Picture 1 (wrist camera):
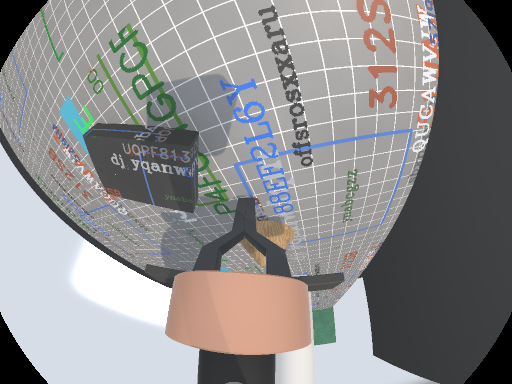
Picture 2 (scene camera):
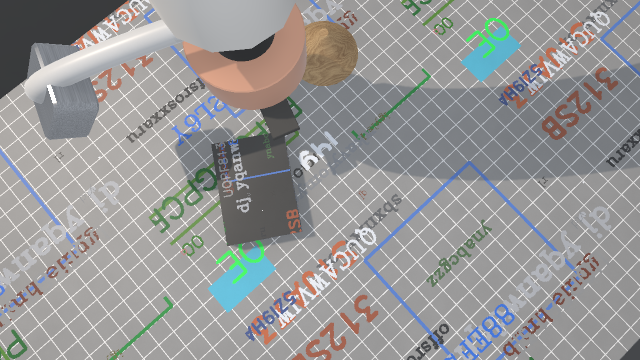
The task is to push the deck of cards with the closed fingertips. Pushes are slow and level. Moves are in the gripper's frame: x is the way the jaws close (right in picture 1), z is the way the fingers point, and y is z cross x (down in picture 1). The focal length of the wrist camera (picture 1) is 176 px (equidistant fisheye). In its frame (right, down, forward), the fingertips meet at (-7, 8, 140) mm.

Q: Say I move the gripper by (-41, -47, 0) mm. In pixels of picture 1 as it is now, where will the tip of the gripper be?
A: (182, 154)

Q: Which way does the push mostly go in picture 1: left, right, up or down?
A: left

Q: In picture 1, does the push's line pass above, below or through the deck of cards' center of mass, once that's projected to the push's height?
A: Above it

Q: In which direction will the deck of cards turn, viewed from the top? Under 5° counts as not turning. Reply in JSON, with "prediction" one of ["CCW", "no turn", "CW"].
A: {"prediction": "CCW"}

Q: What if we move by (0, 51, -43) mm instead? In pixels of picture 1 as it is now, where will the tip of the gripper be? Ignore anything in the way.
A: (247, 274)

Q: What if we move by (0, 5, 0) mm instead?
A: (247, 206)
